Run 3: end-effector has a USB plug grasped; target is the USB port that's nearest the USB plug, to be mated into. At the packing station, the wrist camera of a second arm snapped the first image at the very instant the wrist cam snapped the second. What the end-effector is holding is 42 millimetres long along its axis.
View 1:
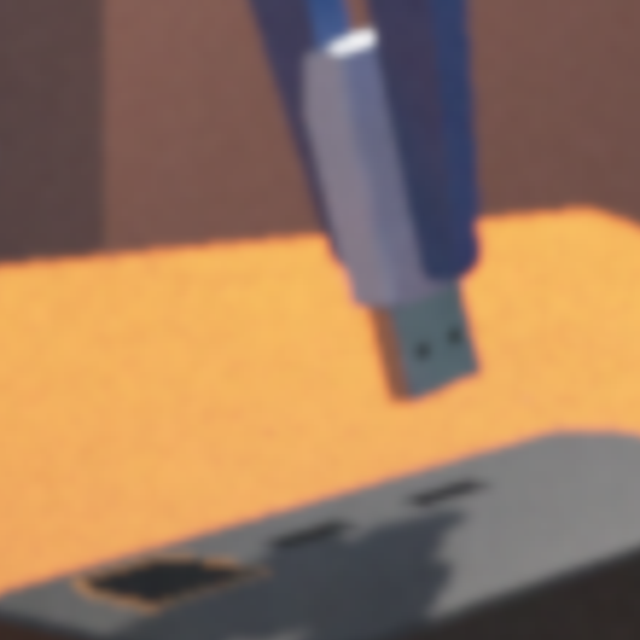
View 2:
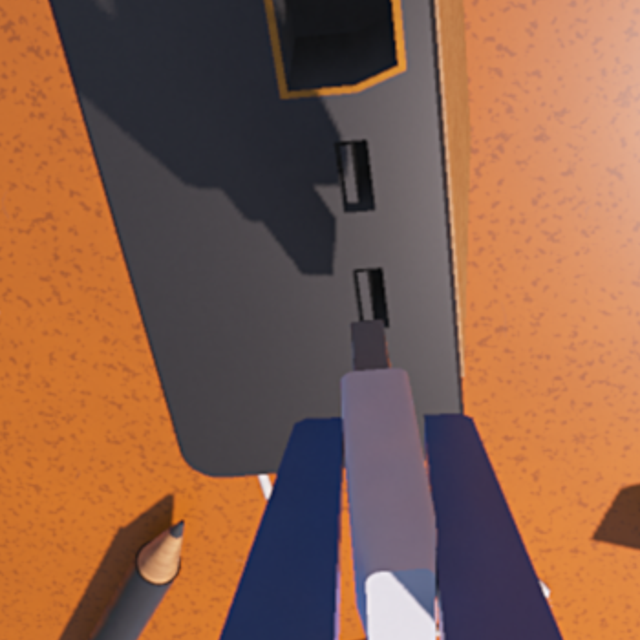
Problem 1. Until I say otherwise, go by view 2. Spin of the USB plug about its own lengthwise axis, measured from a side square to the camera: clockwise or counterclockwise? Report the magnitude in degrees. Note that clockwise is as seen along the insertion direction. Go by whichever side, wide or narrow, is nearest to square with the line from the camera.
clockwise, 4°

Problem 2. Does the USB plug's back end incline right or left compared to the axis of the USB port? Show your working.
Leading end at (367, 356)
30 mm back along its center line: (389, 518)
If it were straight, that would be at (368, 548)
The difference has a component of 21.0 px right
At about 8.92 px/mm, that's 21.0 / 8.92 = 2.4 mm
Its back end leans asin(2.4 / 30) = 5° that way, so its leading end points left
Final answer: right

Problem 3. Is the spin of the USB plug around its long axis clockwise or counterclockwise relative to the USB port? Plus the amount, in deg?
clockwise, 4°

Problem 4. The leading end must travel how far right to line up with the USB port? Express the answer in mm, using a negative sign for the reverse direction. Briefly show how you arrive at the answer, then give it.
Leading end at (367, 356), USB port at (371, 299)
Gap along the axis ≈ 12.9 mm
Pushed straight in, it lands at (367, 294)
Its miss has a component of 3.4 px left
Scale that way ≈ 6.59 px/mm
Offset = 3.4 / 6.59 = 0.5 mm
Final answer: 0.5

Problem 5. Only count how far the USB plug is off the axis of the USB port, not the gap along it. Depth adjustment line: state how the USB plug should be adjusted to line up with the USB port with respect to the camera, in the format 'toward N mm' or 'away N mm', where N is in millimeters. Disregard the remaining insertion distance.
away 0.9 mm

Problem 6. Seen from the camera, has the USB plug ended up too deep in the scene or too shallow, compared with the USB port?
Too shallow

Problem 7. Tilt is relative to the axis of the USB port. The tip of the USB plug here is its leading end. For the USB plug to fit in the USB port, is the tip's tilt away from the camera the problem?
Yes

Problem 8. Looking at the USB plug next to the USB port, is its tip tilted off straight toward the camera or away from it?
Its tip is tilted off away from the camera.

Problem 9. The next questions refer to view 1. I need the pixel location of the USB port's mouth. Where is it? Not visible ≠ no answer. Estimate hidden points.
(446, 492)

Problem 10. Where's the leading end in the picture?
(436, 389)

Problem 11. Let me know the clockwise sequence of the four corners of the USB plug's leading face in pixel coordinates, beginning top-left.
(387, 404), (460, 372), (485, 373), (412, 406)

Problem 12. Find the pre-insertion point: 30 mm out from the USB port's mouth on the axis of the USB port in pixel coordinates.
(431, 244)

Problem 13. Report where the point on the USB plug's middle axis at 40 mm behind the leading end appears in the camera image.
(359, 61)

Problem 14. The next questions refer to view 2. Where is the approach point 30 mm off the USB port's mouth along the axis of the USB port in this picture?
(372, 460)

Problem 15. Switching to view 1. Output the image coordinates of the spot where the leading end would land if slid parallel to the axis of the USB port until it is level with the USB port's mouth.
(442, 495)

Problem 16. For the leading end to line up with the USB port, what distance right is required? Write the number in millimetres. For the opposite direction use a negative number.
0.4

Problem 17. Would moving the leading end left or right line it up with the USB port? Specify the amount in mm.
right, 0.4 mm
